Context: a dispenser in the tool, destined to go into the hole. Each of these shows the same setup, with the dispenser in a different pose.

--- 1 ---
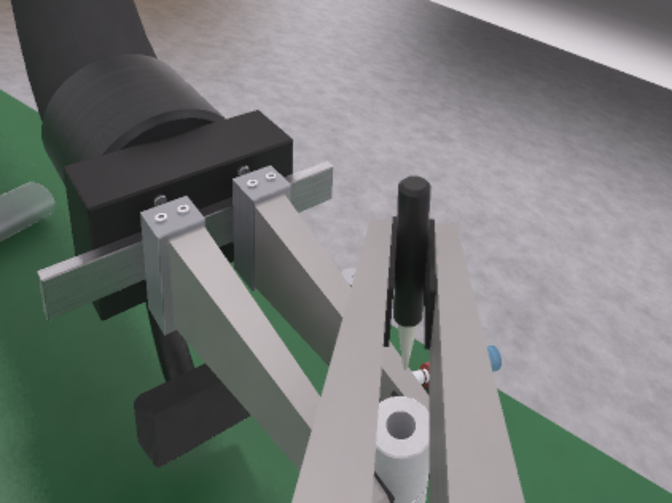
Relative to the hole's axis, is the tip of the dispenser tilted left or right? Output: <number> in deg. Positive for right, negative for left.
2
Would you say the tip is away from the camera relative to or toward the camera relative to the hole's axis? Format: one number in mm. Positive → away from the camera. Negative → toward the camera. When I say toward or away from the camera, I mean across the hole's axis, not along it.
-2
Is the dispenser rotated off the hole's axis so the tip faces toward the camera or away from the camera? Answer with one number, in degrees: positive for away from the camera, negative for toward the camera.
3
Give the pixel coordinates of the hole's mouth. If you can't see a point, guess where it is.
(400, 424)
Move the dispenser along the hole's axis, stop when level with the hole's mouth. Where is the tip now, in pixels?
(399, 430)

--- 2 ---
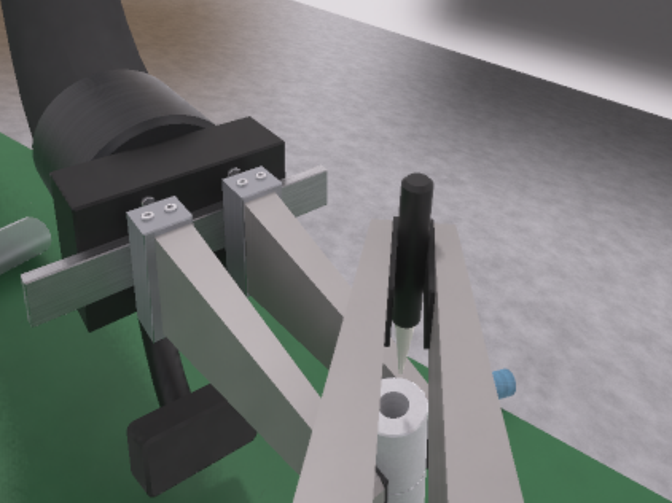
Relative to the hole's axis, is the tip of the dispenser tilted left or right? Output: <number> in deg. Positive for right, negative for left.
-3
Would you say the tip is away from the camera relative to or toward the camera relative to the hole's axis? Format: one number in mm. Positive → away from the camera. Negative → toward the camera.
1
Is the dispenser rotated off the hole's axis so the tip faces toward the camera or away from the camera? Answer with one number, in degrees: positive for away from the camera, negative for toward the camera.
4
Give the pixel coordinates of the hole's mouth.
(393, 404)
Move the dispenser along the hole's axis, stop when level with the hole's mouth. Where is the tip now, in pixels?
(400, 402)

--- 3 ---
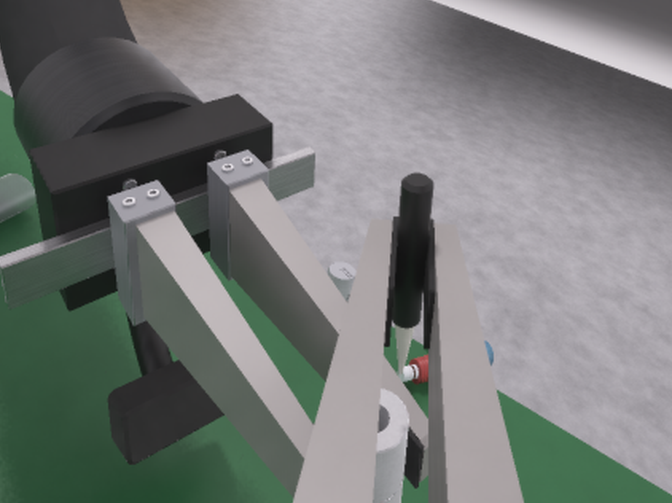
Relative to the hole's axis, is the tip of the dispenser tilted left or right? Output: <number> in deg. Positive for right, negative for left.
0
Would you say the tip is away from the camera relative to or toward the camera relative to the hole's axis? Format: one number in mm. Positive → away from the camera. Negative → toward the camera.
4
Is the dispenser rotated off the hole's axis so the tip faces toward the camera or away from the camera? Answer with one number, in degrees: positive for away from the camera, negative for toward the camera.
0
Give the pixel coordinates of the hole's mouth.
(373, 418)
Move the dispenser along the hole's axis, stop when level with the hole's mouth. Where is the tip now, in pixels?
(398, 404)

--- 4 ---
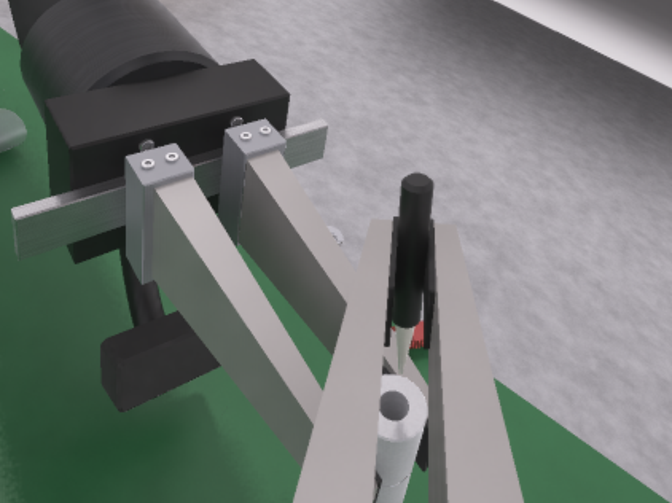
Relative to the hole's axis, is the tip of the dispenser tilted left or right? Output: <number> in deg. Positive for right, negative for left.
7
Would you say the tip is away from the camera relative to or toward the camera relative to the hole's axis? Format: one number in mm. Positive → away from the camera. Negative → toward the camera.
2
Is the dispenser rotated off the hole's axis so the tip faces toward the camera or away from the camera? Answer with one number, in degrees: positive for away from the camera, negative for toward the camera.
-2
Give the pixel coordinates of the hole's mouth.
(393, 405)
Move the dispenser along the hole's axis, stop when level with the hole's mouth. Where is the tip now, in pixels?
(394, 399)
